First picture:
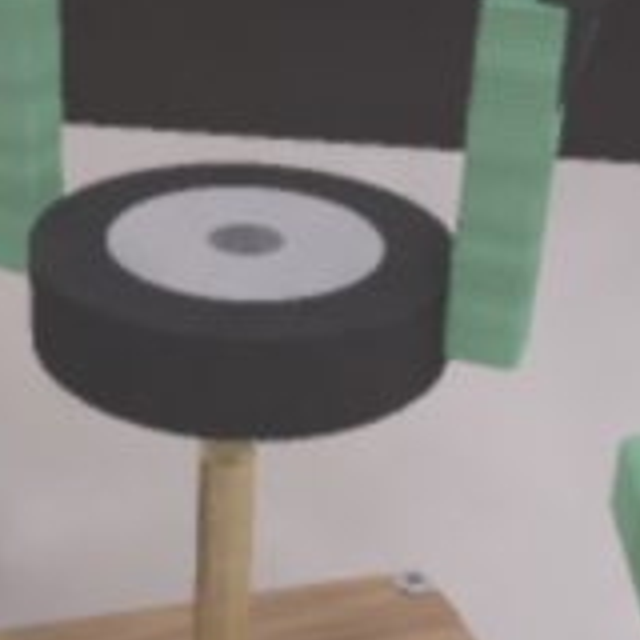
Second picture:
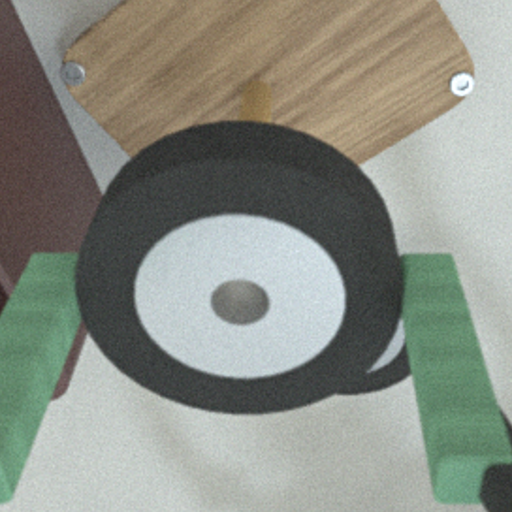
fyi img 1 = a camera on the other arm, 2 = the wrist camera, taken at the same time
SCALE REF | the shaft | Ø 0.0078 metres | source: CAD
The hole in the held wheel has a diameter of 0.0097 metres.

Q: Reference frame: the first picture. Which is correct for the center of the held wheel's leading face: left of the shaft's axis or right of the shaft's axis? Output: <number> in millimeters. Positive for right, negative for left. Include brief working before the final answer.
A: Leading end at [242, 336], shaft at [227, 445]
Gap along the axis ≈ 16.5 mm
Pushed straight on, it lands at [237, 445]
Its miss has a component of 10.7 px right
Scale that way ≈ 7.52 px/mm
Offset = 10.7 / 7.52 = 1.4 mm
=> 1.4
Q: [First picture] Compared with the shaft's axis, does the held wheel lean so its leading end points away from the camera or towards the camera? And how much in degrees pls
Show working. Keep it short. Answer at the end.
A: Leading end at [242, 336]
10 mm back along its center line: [244, 264]
If it were straight, that would be at [244, 264]
The difference has a component of 0.2 px towards the camera
At about 3.34 px/mm, that's 0.2 / 3.34 = 0.1 mm
Its back end leans asin(0.1 / 10) = 1° that way, so its leading end points away from the camera
=> 1 degree away
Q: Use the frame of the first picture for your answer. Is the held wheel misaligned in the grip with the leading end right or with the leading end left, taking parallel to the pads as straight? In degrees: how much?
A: 0 degrees
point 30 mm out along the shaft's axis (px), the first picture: [234, 237]
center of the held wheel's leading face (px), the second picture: [245, 253]
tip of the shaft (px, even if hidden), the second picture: [243, 206]
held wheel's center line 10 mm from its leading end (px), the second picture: [241, 289]
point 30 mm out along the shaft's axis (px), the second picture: [231, 304]
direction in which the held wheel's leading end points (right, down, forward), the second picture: [0.00, -0.55, 0.84]
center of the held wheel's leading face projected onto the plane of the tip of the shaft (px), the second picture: [250, 204]
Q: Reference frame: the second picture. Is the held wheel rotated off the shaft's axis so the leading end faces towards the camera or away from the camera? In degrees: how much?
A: 0 degrees
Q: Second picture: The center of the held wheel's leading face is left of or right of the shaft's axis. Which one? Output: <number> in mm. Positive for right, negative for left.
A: 1.3
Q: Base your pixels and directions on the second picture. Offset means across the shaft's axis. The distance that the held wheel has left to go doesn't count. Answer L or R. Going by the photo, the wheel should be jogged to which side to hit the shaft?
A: L
